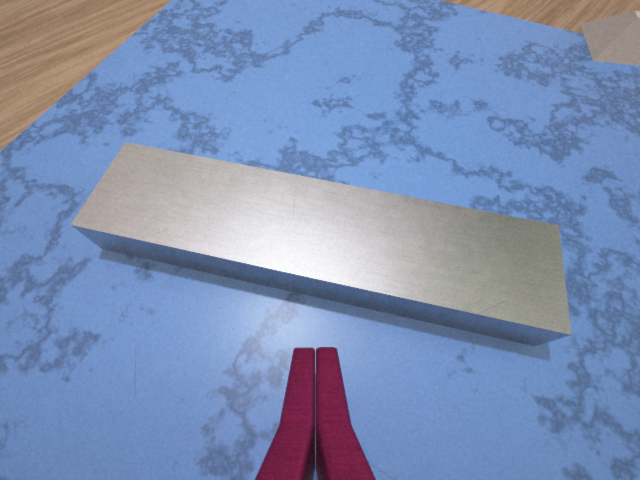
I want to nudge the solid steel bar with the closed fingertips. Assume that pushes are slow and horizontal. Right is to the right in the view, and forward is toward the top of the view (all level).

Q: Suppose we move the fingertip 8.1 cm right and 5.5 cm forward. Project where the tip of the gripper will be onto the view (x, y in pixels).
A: (510, 229)

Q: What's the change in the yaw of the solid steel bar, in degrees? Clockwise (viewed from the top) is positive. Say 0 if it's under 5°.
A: -22

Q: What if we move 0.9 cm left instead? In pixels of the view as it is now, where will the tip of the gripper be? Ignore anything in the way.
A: (287, 370)
